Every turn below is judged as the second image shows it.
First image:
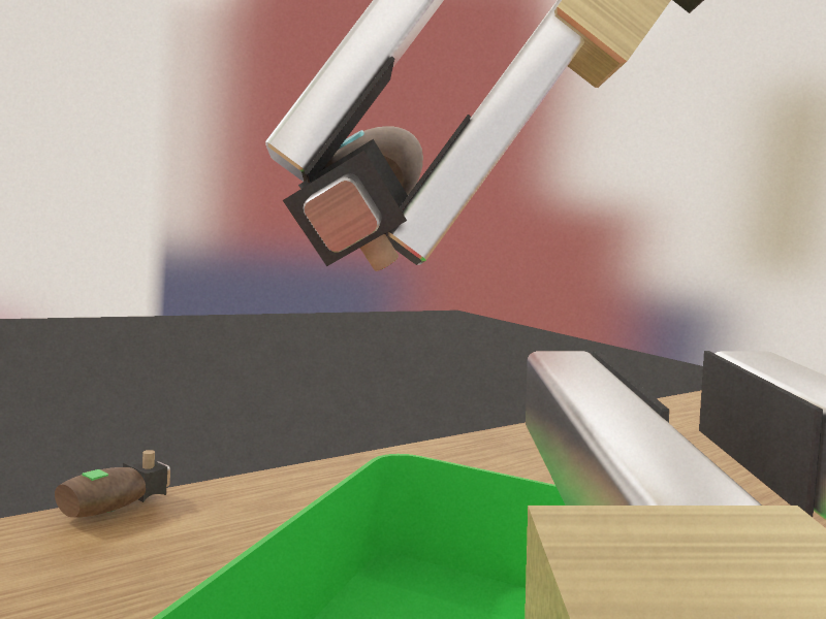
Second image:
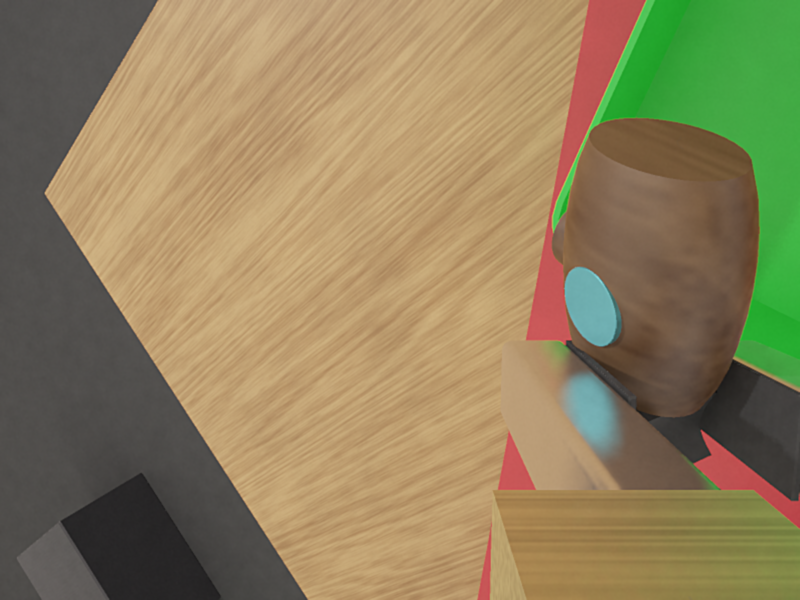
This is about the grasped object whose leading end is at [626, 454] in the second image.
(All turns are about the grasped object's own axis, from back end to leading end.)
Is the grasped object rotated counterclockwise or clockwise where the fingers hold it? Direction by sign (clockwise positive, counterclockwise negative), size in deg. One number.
-24

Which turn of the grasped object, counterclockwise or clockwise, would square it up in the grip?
clockwise

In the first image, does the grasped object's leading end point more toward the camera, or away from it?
toward
